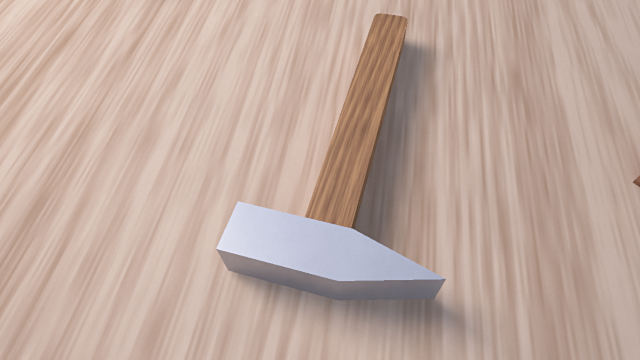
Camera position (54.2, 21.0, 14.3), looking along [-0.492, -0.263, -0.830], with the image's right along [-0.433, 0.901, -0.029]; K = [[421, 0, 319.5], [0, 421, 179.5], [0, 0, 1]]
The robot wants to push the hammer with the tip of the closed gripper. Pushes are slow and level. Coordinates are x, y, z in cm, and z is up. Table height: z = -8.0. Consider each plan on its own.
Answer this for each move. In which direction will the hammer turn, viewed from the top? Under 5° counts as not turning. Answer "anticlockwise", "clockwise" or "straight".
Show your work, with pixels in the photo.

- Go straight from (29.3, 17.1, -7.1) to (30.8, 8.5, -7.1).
Center of mass: (318, 238)
Path: (427, 69) to (314, 51)
Looking along the push, its line passes 15.5 cm right of the center of mass.
Pushing on the right turns it counterclockwise.
Answer: anticlockwise

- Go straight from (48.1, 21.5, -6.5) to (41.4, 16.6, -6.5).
Center of mass: (318, 238)
Path: (398, 330) to (357, 187)
Looking along the push, its line passes 2.9 cm right of the center of mass.
Pushing on the right turns it counterclockwise.
Answer: anticlockwise
